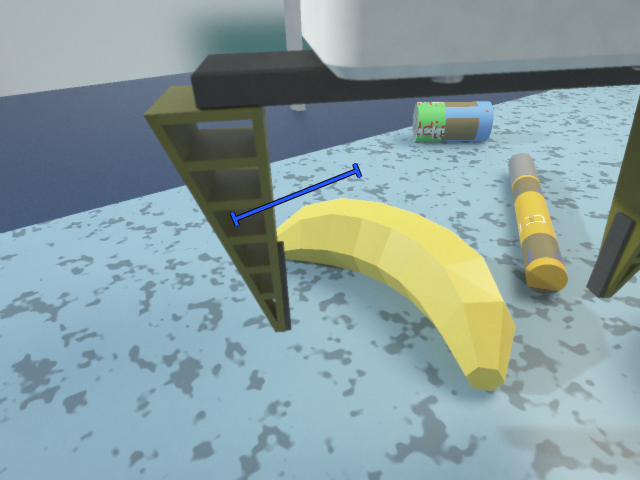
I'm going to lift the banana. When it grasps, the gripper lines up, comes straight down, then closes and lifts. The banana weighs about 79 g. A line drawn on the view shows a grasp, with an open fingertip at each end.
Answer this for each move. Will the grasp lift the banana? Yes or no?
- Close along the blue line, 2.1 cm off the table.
No
